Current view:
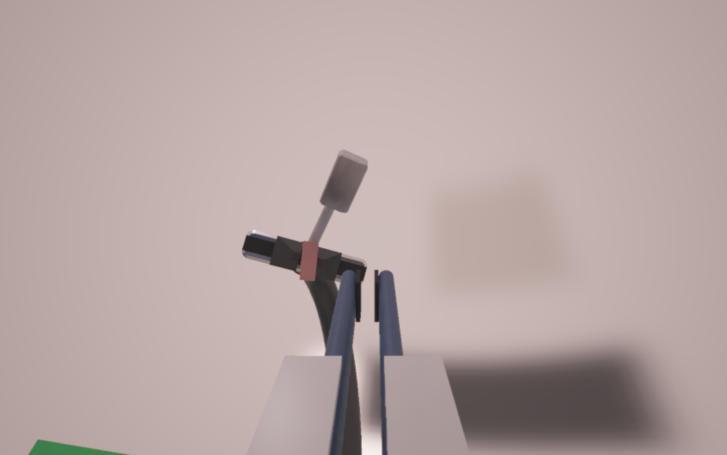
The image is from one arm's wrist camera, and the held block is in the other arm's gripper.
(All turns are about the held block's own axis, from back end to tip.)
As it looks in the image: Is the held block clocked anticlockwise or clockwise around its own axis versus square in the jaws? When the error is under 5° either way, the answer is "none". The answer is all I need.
anticlockwise

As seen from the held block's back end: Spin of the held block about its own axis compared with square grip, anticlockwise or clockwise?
clockwise

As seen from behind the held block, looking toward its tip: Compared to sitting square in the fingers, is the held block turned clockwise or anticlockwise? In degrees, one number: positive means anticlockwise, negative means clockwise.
-10

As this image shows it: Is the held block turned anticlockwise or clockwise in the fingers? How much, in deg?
10° anticlockwise
